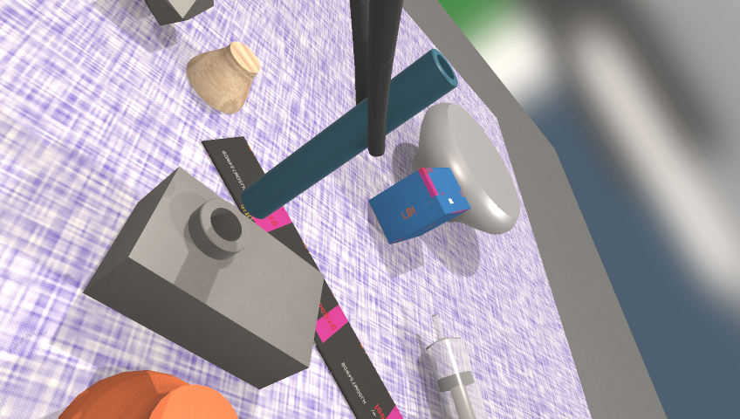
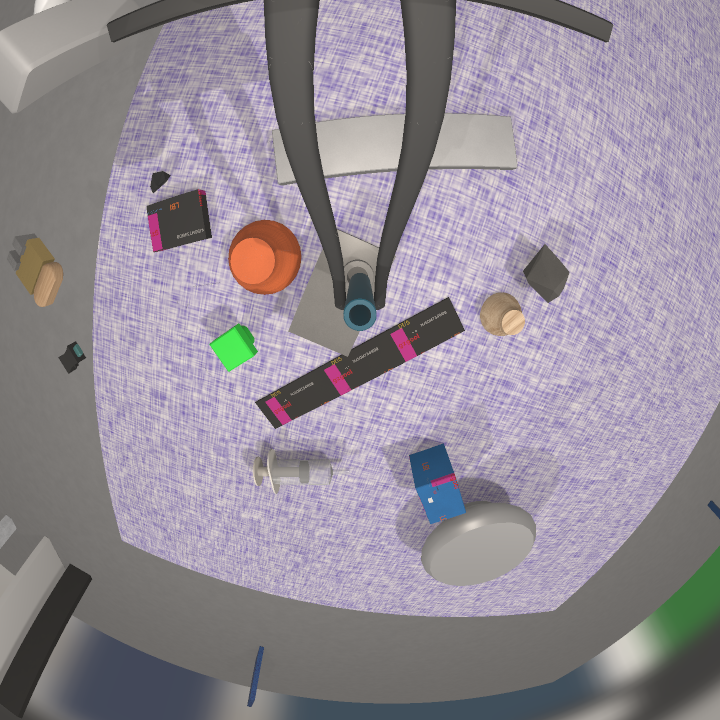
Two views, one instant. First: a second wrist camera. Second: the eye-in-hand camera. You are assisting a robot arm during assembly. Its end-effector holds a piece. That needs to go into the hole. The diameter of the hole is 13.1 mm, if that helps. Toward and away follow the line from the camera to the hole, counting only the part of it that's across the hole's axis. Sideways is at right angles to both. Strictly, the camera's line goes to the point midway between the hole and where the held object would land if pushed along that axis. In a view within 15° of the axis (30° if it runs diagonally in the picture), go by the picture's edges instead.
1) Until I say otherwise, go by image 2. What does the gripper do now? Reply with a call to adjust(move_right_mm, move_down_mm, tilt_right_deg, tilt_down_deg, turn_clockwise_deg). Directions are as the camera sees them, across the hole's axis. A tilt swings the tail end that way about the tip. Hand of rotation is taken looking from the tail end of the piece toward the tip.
adjust(-1.6, -1.6, 0, 0, 0)
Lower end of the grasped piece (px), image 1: (255, 203)
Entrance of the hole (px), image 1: (226, 224)
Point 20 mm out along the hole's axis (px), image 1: (264, 197)
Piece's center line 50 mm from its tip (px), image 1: (365, 124)
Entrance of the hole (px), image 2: (357, 277)
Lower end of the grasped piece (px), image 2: (359, 283)
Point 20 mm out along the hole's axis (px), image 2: (357, 281)
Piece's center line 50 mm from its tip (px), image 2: (359, 299)
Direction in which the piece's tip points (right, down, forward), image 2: [0.00, -0.36, 0.93]
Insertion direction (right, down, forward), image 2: [0.00, -0.36, 0.93]
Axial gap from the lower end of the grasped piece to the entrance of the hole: 14 mm
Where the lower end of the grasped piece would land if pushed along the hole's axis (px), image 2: (359, 279)
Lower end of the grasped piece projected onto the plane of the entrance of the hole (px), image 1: (230, 221)
